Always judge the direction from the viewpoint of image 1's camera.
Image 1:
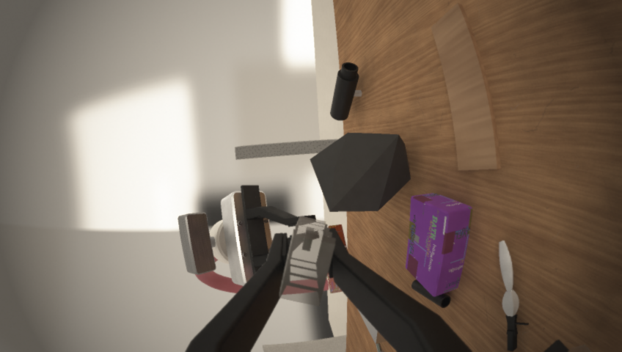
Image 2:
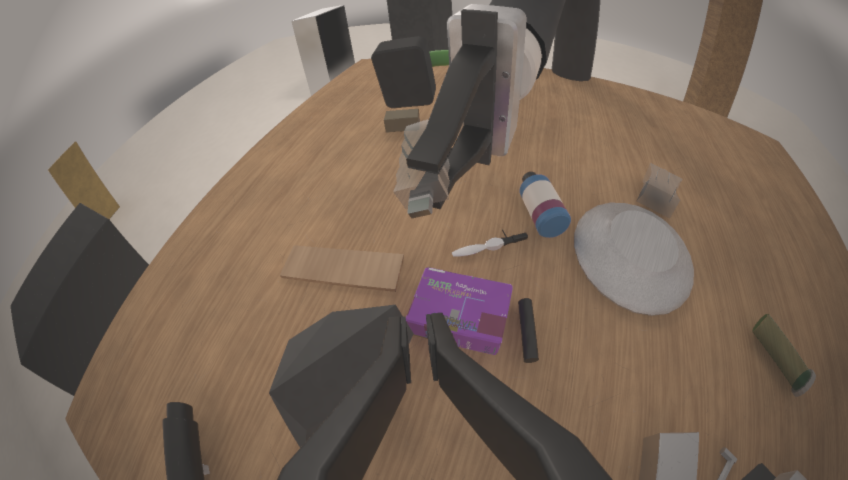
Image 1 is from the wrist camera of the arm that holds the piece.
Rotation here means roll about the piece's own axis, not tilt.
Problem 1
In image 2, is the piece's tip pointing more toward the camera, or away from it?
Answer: toward
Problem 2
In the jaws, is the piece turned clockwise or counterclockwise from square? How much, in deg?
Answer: 18° clockwise
